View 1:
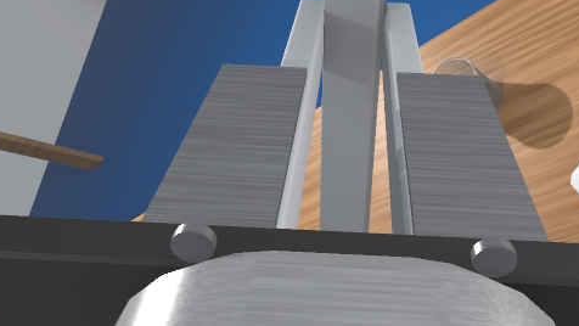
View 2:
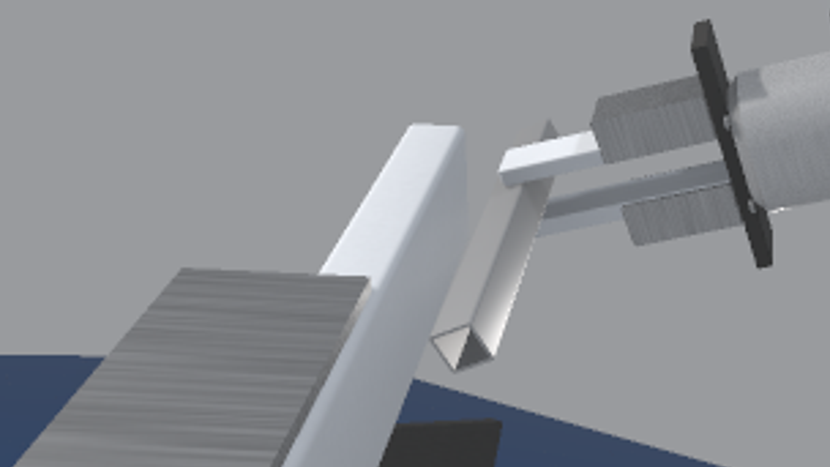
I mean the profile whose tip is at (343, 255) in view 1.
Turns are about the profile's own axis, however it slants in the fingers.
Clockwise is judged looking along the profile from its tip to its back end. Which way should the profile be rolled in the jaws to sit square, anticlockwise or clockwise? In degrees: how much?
clockwise, 9 deg
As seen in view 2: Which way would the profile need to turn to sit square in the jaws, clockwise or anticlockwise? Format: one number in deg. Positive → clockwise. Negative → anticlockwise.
9
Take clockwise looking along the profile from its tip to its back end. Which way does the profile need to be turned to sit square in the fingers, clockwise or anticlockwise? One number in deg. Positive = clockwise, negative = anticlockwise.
9
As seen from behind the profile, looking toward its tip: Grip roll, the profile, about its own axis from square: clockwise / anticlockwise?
clockwise
